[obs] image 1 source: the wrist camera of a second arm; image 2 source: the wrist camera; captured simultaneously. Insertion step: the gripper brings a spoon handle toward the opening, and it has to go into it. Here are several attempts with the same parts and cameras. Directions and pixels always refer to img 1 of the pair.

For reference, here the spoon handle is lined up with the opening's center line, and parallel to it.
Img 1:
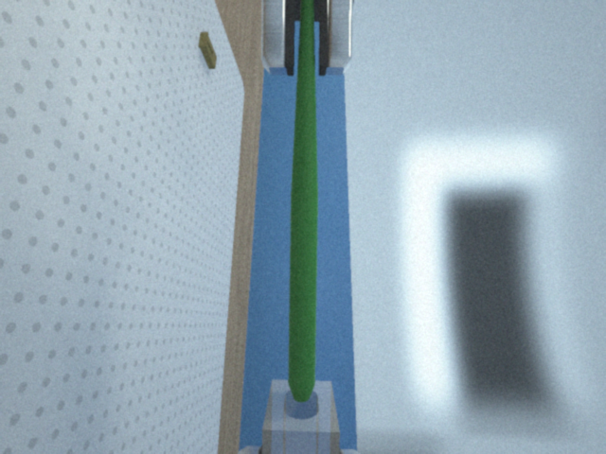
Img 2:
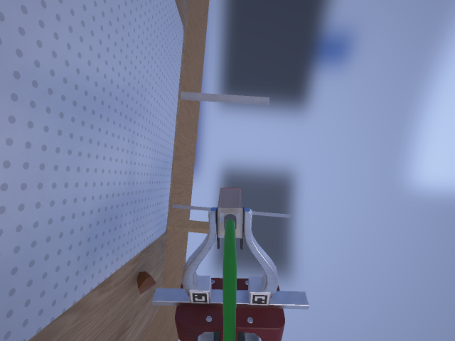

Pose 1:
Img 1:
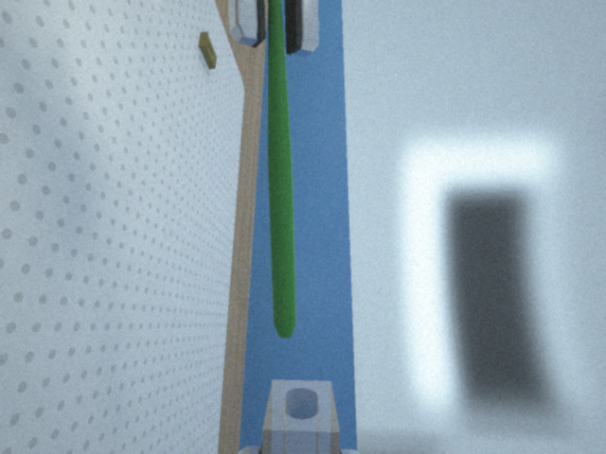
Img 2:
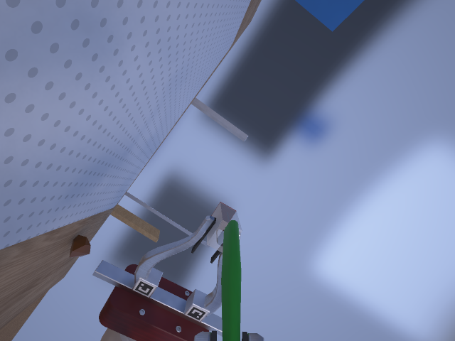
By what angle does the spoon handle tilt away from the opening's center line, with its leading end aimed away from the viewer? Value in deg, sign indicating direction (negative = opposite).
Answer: 6

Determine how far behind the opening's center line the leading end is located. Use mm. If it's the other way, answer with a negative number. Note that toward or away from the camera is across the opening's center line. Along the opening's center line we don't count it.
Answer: 14.3

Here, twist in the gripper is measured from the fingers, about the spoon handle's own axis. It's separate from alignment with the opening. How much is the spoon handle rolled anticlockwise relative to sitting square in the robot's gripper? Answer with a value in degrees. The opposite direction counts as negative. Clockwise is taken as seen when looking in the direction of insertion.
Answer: -31
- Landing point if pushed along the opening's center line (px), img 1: (285, 373)
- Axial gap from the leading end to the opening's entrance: 11.4 mm

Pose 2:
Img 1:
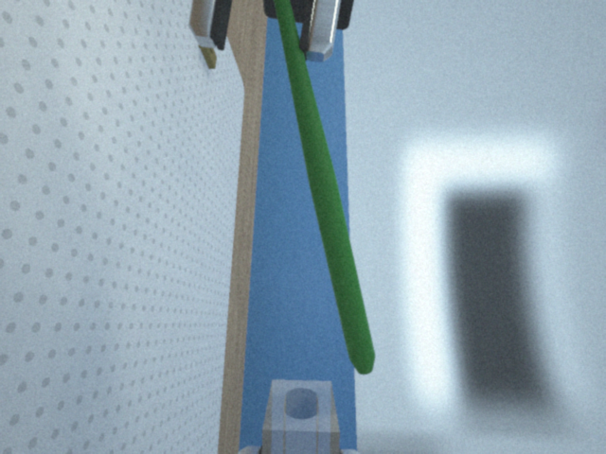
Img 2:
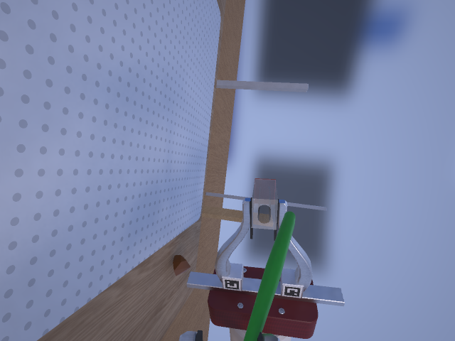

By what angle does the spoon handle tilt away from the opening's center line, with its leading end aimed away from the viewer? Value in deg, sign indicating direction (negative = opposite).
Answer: 6

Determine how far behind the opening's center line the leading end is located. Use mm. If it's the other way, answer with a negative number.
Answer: 5.0

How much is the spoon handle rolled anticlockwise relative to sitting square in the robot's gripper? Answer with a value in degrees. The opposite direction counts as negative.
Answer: 1
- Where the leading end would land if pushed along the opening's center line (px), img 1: (363, 396)
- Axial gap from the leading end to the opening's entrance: 7.2 mm

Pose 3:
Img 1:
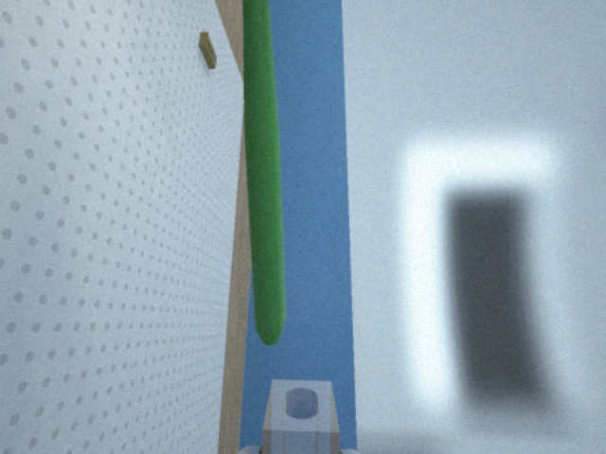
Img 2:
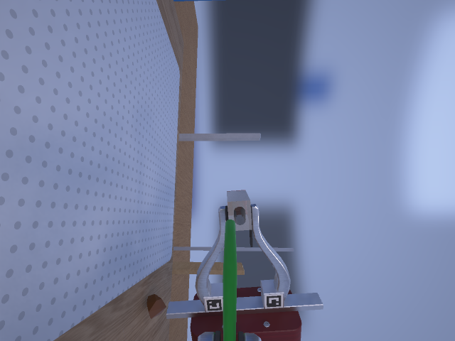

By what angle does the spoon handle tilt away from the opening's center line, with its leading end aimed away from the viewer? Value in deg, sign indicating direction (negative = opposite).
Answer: 9

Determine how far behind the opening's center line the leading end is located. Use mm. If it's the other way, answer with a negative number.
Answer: -0.2
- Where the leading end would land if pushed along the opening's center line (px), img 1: (271, 402)
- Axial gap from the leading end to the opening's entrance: 15.3 mm

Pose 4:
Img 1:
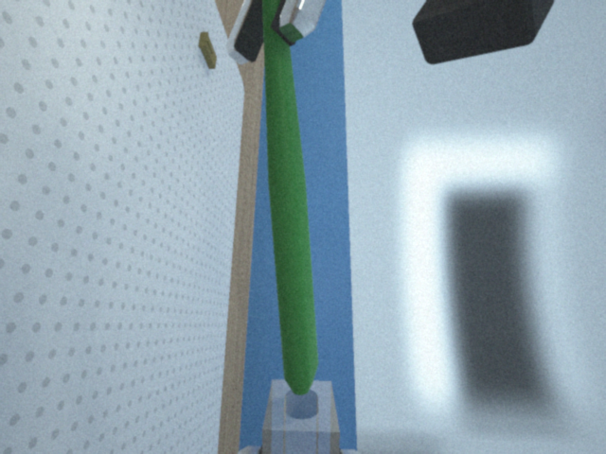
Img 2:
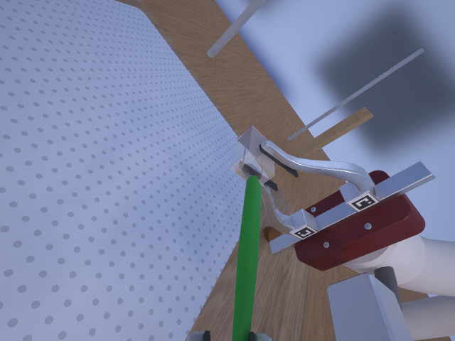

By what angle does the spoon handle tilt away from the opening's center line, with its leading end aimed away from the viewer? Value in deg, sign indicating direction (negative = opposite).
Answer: 4

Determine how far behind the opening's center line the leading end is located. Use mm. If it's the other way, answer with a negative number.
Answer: -2.4

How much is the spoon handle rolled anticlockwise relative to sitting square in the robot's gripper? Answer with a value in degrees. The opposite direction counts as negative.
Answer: 30
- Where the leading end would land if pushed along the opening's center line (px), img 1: (302, 408)
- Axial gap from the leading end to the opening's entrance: 5.0 mm

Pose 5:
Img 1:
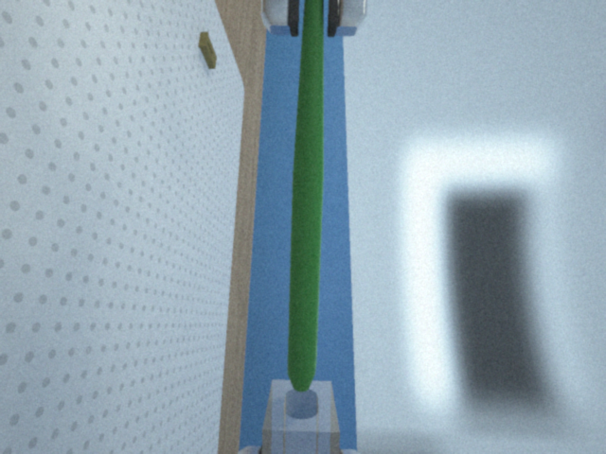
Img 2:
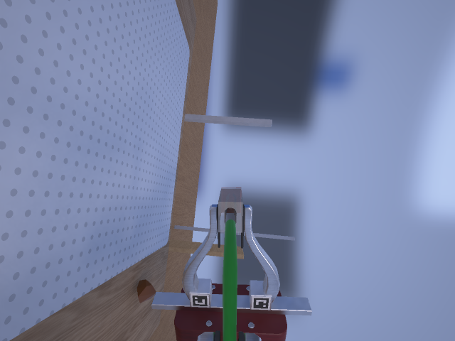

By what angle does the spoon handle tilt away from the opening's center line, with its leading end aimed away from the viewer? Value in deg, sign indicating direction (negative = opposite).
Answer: 5

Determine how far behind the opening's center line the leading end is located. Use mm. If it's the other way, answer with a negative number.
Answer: -2.6
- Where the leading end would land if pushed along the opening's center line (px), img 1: (301, 408)
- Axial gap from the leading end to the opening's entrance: 5.9 mm
